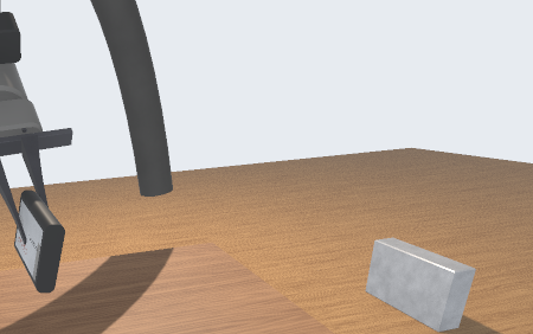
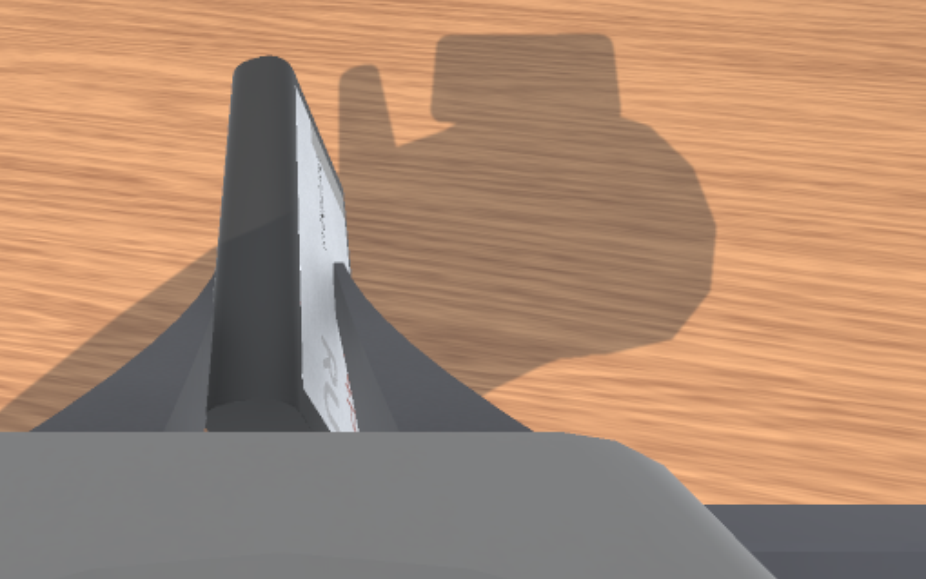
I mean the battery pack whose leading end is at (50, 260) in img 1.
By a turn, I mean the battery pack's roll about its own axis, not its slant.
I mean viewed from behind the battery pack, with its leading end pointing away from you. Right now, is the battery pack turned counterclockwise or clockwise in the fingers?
counterclockwise
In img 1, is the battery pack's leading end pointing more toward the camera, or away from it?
toward
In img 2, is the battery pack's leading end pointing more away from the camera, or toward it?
away
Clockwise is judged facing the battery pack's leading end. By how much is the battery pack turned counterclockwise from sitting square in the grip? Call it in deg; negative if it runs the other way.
-19
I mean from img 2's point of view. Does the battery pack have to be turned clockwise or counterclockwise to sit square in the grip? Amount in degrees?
clockwise, 19°
